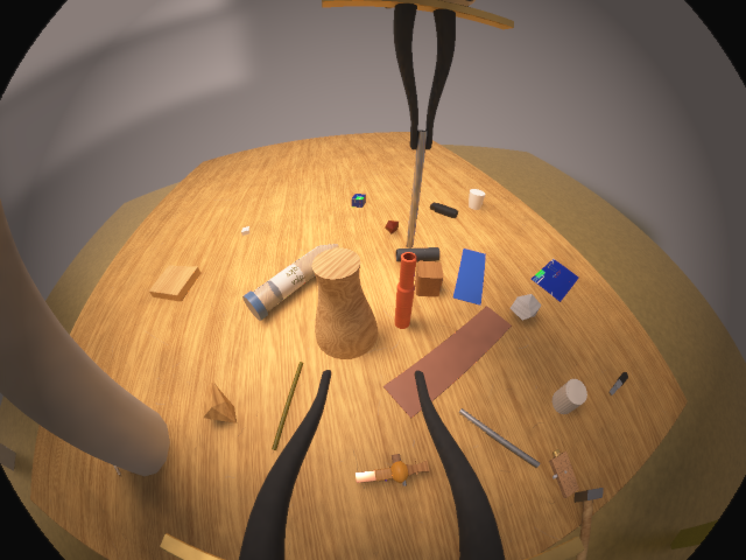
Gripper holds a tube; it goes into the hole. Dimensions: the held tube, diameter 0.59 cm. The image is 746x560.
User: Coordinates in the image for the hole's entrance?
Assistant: (409, 256)
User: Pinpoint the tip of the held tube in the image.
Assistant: (409, 246)
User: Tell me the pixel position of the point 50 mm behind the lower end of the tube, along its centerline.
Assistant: (416, 187)
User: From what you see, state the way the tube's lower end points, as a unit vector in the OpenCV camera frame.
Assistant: [-0.03, 0.73, 0.69]
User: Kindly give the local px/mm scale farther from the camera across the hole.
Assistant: 0.8
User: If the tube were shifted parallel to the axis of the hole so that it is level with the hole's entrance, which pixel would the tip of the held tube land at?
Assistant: (408, 255)
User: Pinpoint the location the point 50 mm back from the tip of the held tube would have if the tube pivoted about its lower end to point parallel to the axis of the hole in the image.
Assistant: (414, 187)
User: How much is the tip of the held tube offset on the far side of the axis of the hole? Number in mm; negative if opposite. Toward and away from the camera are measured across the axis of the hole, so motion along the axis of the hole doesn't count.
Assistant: 1.4
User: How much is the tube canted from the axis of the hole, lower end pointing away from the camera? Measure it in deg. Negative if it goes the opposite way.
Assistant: -1
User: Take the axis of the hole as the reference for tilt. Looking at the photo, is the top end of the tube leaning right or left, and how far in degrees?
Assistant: Right, 2°
